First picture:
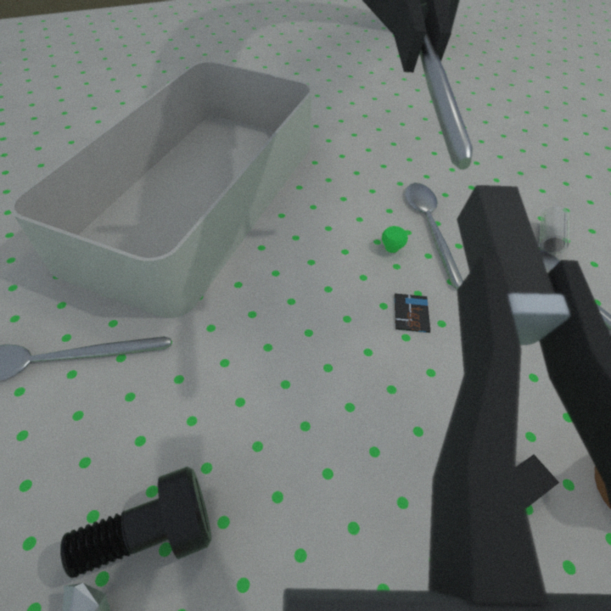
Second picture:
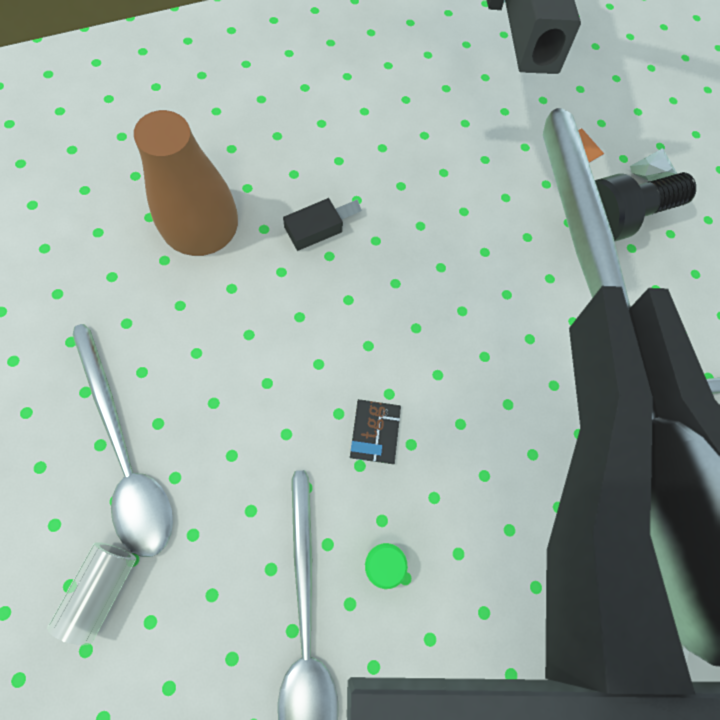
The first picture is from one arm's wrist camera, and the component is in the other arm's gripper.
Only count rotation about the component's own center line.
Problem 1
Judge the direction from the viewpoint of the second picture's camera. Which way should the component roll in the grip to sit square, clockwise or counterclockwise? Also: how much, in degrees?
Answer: Counterclockwise, 11°

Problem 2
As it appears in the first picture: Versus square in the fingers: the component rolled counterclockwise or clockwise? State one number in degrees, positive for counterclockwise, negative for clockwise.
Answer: +11

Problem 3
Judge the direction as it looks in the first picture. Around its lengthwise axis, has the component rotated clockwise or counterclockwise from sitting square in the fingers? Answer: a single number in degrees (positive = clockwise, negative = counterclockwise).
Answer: -11

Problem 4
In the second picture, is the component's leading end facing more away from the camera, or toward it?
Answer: Away

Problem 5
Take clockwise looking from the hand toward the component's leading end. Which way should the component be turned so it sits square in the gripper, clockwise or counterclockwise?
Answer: Counterclockwise
